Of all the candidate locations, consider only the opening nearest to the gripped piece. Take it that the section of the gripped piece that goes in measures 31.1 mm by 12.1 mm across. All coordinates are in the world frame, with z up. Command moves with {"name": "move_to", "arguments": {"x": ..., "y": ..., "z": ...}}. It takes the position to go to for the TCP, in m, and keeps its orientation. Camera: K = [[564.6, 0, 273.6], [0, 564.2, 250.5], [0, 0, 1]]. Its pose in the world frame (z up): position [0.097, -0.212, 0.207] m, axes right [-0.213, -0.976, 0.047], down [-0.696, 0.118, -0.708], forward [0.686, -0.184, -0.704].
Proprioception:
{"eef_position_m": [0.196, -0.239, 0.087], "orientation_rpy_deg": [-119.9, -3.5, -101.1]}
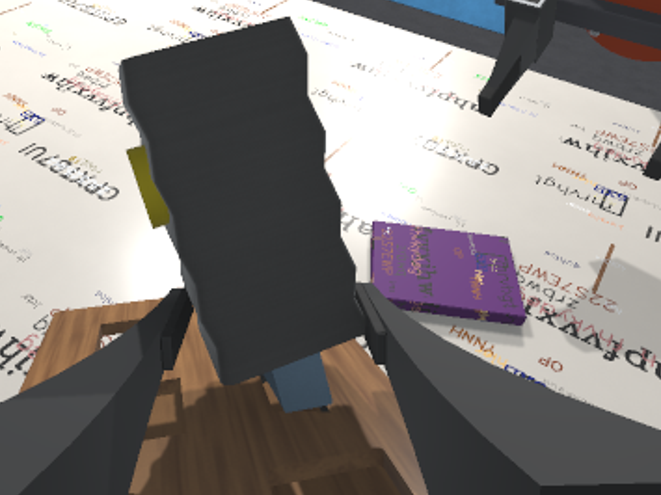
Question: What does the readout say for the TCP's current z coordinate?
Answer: 0.087
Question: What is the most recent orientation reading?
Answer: [-119.9, -3.5, -101.1]
